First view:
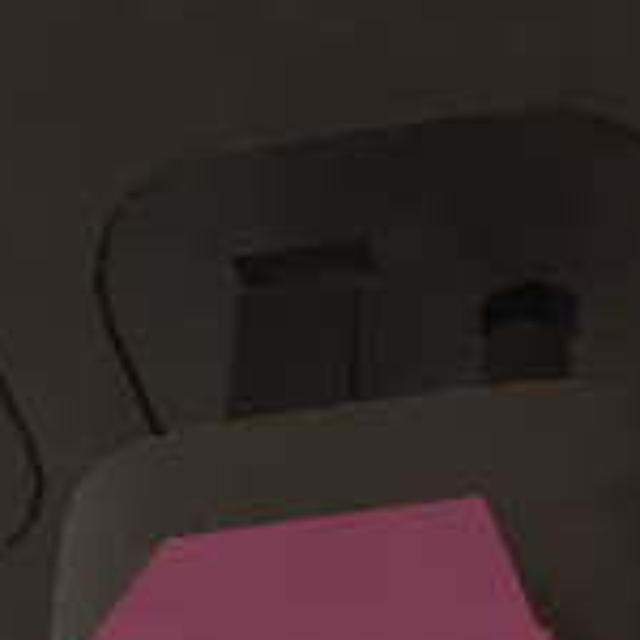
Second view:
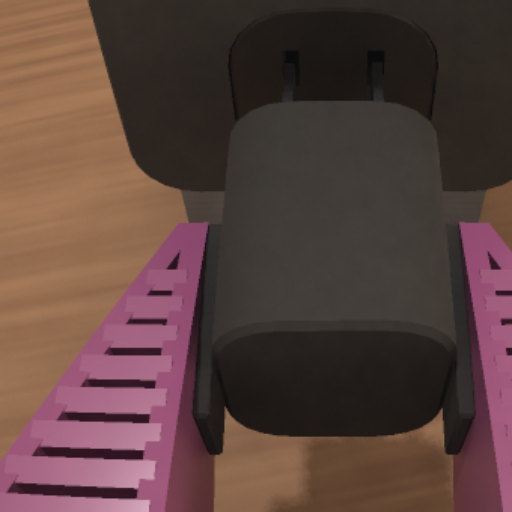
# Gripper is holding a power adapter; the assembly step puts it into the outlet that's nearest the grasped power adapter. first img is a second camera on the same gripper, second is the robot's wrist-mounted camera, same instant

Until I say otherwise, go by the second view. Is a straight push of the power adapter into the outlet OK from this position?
Yes. It's lined up and straight, so push it straight in.
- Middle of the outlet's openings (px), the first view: (423, 333)
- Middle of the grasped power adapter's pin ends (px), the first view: (418, 360)
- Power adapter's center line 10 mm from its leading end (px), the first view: (416, 500)
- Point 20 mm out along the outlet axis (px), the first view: (418, 623)
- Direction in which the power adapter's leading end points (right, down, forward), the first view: [0.01, -0.86, 0.50]
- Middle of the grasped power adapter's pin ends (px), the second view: (333, 100)
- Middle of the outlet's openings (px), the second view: (333, 92)
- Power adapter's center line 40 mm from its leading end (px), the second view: (333, 331)
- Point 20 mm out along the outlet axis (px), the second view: (333, 193)
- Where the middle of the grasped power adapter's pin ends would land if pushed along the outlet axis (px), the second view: (333, 91)
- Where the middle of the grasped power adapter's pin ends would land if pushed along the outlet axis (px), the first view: (419, 333)
